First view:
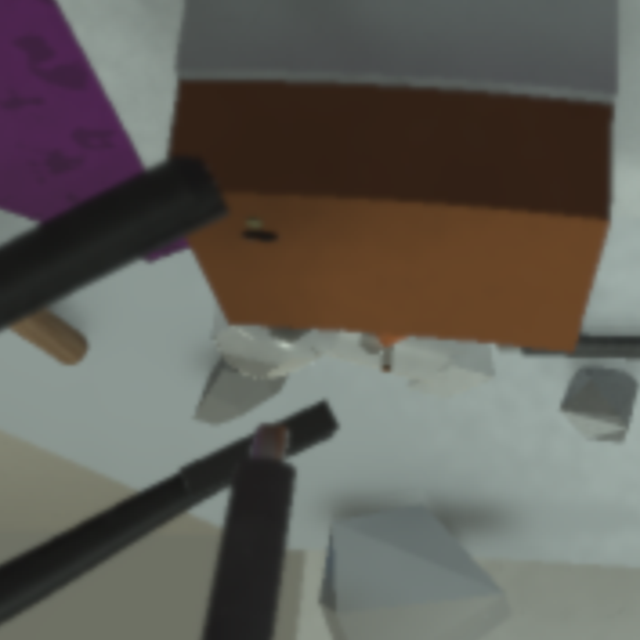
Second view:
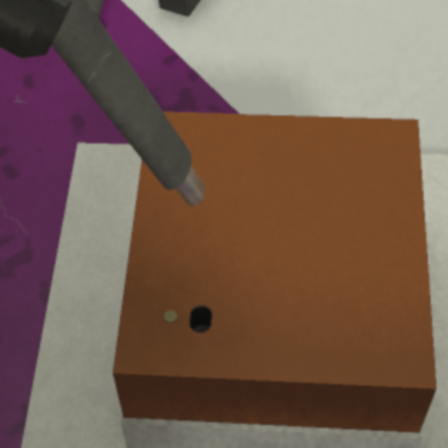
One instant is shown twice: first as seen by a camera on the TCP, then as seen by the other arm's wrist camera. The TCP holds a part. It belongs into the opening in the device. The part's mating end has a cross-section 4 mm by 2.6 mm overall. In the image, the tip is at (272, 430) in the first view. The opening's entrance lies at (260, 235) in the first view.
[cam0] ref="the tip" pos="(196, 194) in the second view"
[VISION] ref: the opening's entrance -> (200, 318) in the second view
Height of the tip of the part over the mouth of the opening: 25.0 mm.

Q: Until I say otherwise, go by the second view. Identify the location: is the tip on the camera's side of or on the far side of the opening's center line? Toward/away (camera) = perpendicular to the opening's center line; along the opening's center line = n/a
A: Far side
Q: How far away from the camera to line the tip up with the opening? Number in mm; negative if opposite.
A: -4.1
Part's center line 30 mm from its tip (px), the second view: (73, 29)
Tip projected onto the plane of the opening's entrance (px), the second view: (202, 295)
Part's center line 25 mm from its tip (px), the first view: (241, 610)
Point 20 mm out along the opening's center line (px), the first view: (242, 388)
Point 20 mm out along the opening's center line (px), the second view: (195, 242)
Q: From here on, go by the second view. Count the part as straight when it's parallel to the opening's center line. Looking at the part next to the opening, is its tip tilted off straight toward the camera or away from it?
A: Its tip is tilted off toward the camera.
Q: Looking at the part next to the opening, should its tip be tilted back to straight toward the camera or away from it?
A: Its tip should be tilted back away from the camera.
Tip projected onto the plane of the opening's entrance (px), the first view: (293, 237)
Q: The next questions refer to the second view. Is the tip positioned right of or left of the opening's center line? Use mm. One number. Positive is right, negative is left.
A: 0.5
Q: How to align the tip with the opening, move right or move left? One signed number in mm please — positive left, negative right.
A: 0.5
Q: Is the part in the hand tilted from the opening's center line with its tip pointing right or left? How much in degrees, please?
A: Right, 24 degrees
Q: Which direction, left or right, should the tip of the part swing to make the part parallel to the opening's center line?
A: Left
